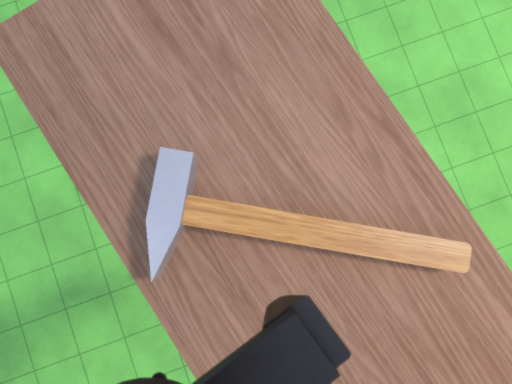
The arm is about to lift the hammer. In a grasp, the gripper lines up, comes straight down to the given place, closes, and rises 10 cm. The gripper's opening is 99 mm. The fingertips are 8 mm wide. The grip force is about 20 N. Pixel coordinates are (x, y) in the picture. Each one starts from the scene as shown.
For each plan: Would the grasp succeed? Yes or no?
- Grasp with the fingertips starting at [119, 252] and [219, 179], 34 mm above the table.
No
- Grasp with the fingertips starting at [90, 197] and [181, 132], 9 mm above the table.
No
